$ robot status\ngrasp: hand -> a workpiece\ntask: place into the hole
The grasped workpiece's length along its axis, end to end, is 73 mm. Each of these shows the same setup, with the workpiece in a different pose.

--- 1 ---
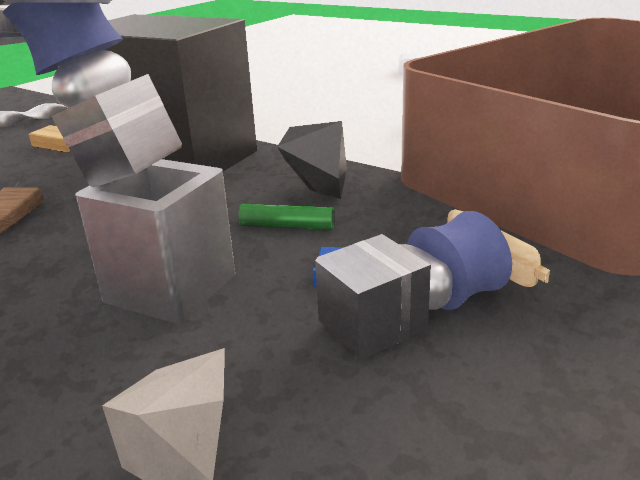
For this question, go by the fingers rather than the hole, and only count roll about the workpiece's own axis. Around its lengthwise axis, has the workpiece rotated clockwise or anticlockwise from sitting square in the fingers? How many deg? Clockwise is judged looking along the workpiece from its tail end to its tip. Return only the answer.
0°
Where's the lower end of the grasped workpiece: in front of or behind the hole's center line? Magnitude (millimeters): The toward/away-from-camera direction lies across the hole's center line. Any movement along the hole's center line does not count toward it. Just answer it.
2.9 mm behind
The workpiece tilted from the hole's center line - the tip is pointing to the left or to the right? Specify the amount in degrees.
16° right
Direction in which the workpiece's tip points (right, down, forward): [0.38, 0.87, 0.30]
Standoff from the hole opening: 4.9 mm

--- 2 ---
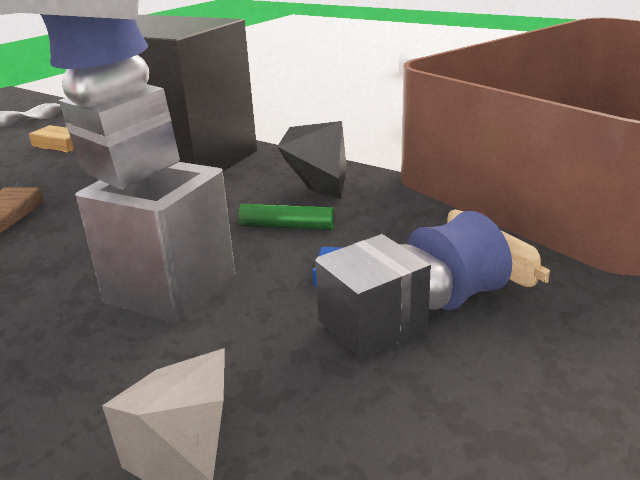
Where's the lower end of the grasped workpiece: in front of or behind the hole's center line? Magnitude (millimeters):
5.3 mm behind
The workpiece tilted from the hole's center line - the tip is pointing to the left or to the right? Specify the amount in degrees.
4° right
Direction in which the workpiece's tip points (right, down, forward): [0.10, 0.85, 0.52]
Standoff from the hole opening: 4.1 mm

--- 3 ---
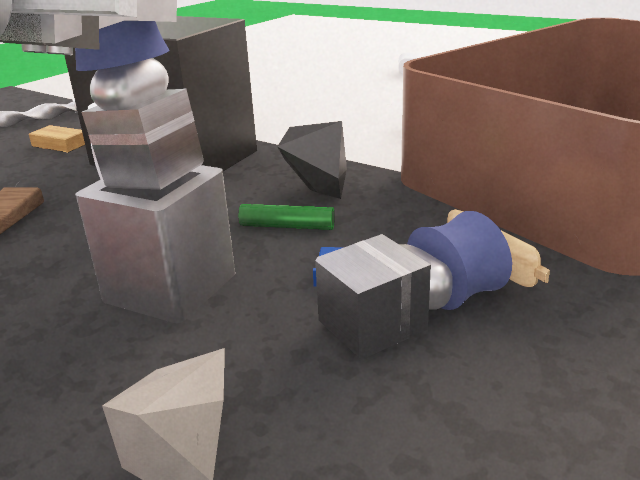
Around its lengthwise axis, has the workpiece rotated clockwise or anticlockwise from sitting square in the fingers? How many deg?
0°
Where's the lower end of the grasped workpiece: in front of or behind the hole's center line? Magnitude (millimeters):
0.5 mm behind
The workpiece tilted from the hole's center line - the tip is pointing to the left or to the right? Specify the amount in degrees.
5° right
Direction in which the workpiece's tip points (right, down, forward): [0.16, 0.90, 0.41]
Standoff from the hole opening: 1.6 mm

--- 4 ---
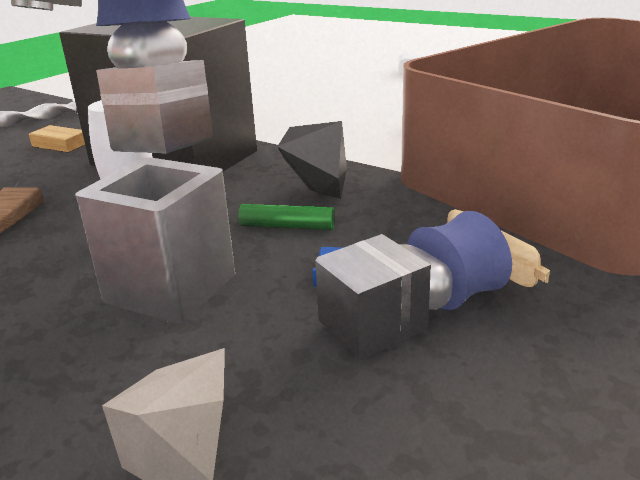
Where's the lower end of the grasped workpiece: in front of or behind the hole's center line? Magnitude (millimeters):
1.4 mm behind
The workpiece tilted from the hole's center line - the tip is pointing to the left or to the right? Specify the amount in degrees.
1° left
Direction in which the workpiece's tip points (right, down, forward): [0.08, 0.95, 0.32]
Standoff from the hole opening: 12.1 mm

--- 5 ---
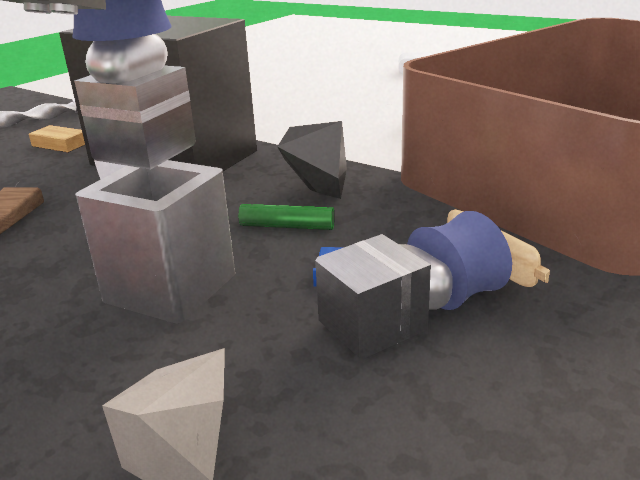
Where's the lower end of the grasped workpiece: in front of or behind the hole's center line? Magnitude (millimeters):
0.0 mm
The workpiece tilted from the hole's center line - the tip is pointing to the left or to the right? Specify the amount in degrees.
0°
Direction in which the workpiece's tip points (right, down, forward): [0.05, 0.88, 0.47]
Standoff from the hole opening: 10.9 mm

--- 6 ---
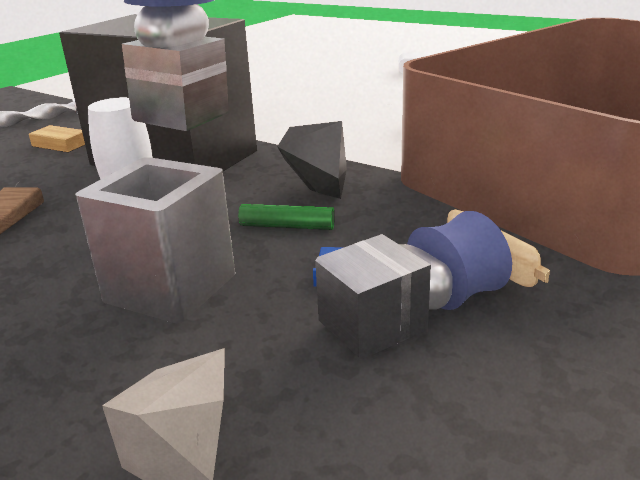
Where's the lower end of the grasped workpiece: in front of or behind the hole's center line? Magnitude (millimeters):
16.3 mm behind
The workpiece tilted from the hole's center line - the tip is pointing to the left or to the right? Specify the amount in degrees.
3° left
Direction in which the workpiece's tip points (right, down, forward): [0.00, 0.89, 0.46]
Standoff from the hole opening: 16.8 mm

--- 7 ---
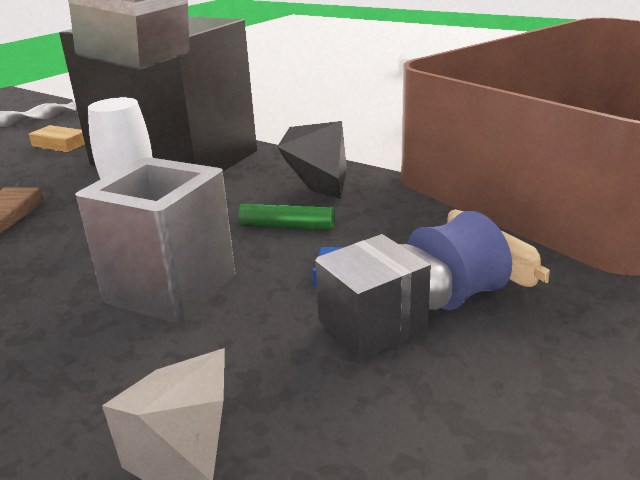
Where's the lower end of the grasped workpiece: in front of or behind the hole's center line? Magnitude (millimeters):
1.5 mm in front
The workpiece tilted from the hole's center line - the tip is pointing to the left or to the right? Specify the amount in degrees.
6° left
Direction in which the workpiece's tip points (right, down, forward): [-0.07, 0.85, 0.51]
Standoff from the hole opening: 44.4 mm

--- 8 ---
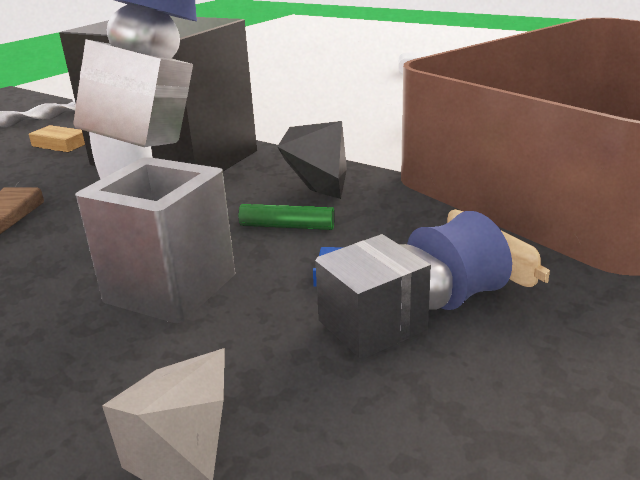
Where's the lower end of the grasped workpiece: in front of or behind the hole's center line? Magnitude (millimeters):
5.2 mm in front
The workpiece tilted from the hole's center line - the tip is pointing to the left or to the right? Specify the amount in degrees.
20° left
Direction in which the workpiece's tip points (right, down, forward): [-0.24, 0.94, 0.24]
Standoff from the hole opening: 19.4 mm
